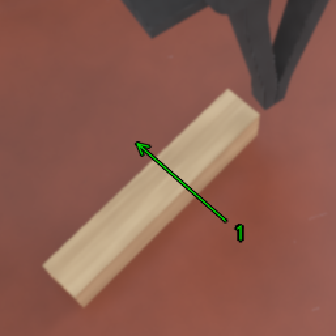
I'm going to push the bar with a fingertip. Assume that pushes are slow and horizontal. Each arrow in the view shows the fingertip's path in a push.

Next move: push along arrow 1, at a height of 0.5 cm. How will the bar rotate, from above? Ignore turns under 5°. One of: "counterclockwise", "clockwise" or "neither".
counterclockwise
